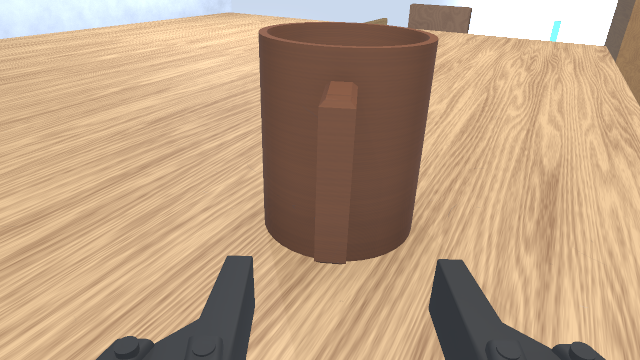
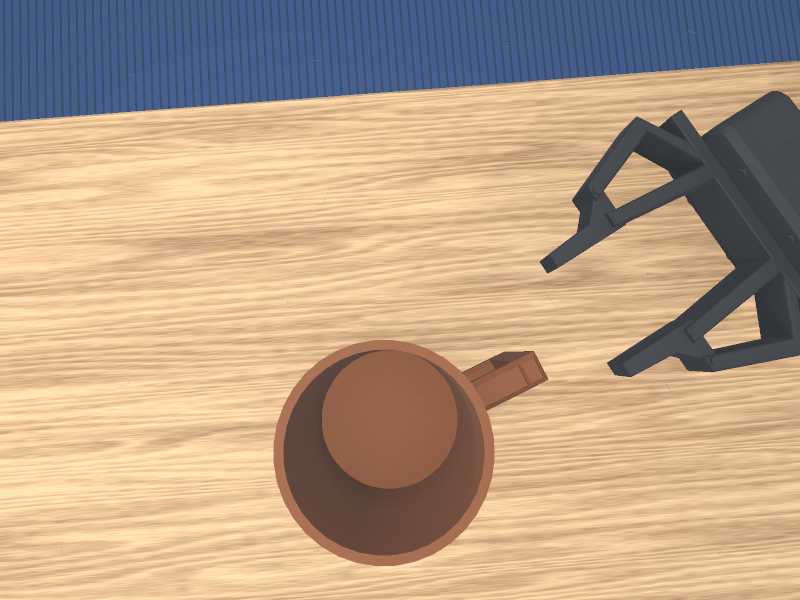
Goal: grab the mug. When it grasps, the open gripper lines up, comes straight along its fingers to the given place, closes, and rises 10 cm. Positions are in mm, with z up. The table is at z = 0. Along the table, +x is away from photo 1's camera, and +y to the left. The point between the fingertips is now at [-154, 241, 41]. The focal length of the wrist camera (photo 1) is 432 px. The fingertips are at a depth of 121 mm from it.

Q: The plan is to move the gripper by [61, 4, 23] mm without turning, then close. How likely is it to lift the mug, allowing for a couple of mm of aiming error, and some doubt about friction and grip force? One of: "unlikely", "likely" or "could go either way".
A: likely

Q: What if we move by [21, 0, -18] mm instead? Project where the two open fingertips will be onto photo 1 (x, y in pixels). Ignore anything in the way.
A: [264, 283] and [410, 285]

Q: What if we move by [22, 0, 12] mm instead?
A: [262, 204] and [421, 207]

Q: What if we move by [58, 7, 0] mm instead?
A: [255, 186] and [380, 189]

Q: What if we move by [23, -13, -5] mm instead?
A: [302, 250] and [452, 252]
